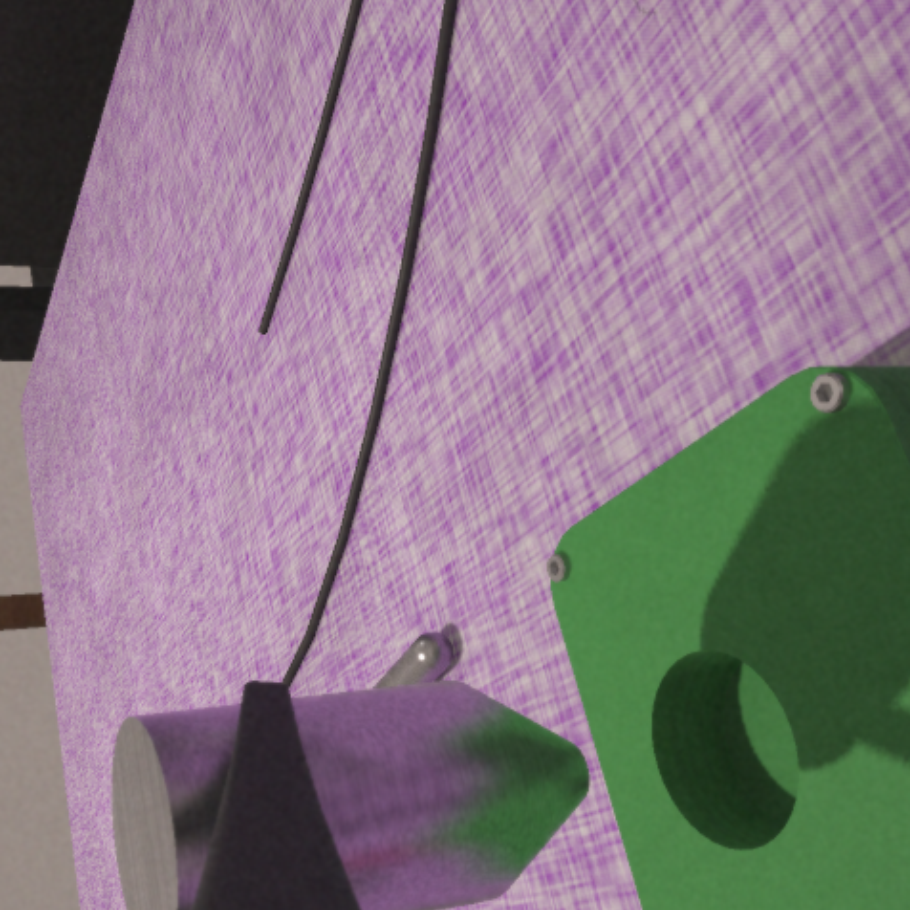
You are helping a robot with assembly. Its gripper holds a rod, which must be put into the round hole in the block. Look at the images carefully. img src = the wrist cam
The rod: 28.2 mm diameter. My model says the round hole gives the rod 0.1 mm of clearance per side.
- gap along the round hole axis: 26.0 mm
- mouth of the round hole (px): x=719, y=748
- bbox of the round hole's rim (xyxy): [651, 650, 798, 850]
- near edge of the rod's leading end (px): x=588, y=768
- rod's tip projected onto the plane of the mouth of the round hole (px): x=719, y=748
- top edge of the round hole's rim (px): x=694, y=651
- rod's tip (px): x=570, y=771
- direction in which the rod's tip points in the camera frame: [0.93, -0.04, 0.36]
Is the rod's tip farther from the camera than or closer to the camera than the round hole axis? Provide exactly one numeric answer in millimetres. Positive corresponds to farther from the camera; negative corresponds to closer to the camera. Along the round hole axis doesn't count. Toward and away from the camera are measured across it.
0.1
